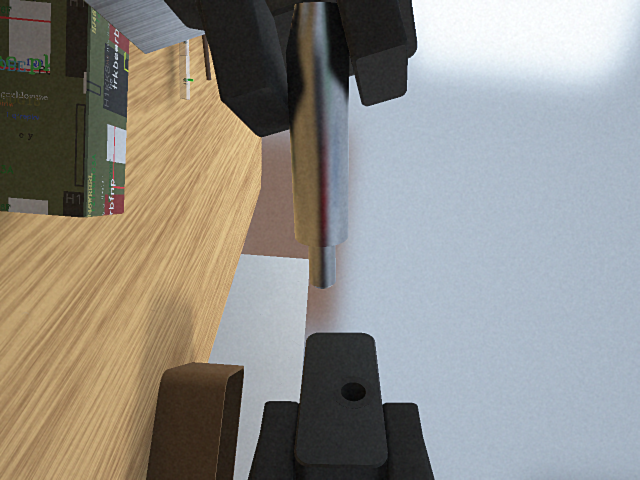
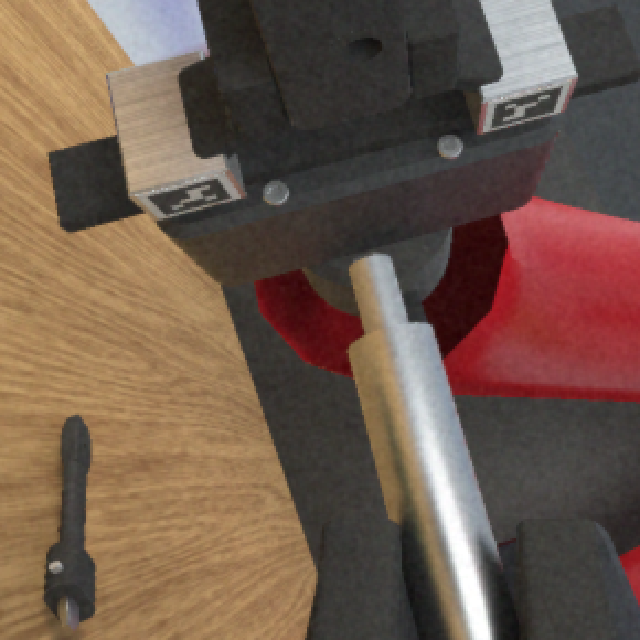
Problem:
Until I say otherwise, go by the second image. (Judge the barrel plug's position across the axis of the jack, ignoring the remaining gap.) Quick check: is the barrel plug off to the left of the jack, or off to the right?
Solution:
It's off to the left.
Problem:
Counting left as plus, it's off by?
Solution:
6.7 mm
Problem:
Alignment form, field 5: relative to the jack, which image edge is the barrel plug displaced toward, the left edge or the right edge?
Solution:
Left edge
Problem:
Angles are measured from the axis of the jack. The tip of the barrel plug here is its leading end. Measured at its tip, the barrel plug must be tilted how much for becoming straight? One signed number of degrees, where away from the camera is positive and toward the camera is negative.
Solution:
-2°
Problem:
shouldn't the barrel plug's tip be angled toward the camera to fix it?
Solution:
yes
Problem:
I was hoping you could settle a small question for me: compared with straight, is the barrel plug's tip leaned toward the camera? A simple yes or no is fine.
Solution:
No
